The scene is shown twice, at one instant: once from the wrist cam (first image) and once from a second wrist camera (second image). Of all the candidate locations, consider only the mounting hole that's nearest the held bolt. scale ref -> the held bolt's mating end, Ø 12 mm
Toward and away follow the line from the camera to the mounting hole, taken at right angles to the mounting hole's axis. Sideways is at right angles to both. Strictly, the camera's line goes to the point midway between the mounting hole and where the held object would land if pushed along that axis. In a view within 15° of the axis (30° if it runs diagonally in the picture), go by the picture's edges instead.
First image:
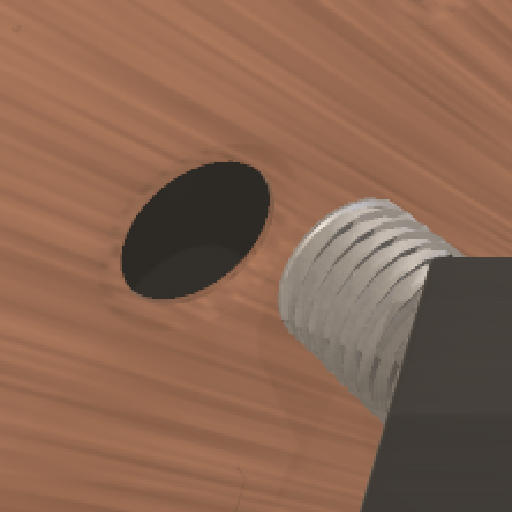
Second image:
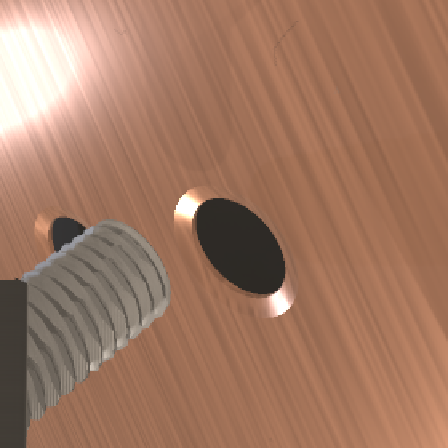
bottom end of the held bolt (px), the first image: [344, 267]
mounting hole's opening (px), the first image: [205, 238]
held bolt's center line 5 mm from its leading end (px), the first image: [381, 298]
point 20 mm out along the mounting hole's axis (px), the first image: [337, 384]
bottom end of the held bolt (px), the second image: [131, 265]
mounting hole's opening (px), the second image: [232, 251]
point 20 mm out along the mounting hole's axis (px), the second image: [116, 351]
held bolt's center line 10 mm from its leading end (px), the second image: [67, 315]
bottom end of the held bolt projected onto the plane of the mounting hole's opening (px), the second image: [187, 221]
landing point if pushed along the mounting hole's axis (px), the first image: [279, 203]
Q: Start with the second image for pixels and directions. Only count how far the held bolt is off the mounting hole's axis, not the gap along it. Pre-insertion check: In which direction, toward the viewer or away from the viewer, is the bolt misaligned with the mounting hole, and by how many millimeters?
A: Away from the viewer, 2.8 mm
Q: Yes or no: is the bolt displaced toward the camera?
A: No
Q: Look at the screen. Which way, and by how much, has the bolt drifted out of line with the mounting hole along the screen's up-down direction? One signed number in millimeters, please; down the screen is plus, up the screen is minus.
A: -5.6 mm
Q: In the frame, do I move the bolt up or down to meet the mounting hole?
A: down
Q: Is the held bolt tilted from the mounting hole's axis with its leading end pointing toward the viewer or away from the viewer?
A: toward
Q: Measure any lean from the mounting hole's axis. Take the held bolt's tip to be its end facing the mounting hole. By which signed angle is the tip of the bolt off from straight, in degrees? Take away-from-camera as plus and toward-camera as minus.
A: -3°
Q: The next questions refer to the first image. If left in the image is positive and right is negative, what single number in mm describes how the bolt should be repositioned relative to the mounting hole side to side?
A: +5.6 mm
